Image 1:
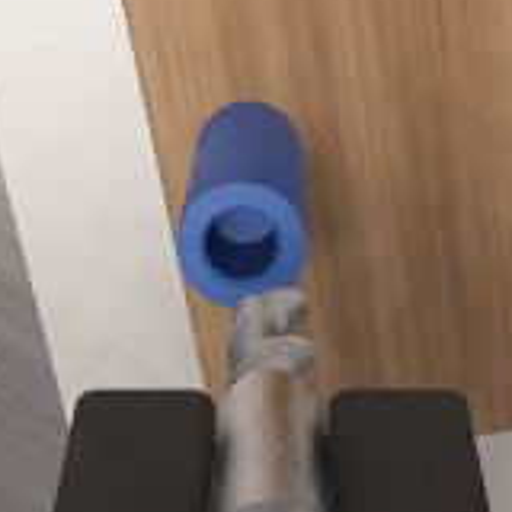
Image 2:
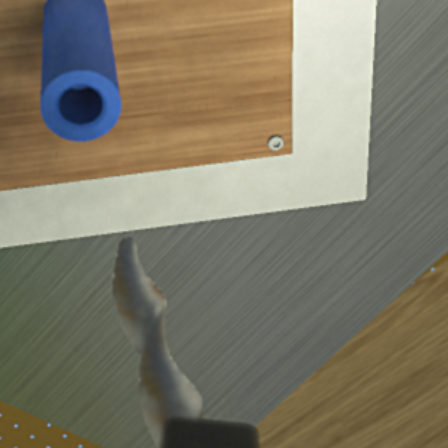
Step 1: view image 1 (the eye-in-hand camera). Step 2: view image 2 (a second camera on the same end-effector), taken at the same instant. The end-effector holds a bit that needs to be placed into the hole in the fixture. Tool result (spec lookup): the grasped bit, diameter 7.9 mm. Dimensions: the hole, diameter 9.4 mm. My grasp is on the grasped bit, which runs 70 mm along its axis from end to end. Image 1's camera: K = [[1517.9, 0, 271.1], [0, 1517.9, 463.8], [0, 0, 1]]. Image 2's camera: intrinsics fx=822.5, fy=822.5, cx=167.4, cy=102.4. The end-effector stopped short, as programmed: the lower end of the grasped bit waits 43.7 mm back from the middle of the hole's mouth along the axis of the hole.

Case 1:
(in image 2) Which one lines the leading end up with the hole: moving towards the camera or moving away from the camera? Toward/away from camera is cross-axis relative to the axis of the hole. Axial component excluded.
towards

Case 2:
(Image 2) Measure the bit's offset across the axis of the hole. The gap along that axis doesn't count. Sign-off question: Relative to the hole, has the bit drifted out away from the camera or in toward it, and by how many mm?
Out away from the camera, 5.1 mm

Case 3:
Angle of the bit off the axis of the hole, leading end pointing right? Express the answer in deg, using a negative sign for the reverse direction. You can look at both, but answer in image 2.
-6.7

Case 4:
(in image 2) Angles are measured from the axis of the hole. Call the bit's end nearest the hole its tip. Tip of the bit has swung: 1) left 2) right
1

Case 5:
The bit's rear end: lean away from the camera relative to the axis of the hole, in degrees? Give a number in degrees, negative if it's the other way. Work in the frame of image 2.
1.3

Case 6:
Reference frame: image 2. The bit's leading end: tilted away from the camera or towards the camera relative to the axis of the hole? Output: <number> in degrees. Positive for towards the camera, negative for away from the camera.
1.3
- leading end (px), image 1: (271, 309)
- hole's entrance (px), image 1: (240, 246)
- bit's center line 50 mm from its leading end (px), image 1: (271, 461)
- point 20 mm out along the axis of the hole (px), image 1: (236, 296)
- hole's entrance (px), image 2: (81, 106)
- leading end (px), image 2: (126, 255)
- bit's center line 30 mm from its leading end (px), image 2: (169, 396)
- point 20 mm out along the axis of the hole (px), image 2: (84, 157)
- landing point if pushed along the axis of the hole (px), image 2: (110, 125)
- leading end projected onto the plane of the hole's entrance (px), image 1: (273, 197)
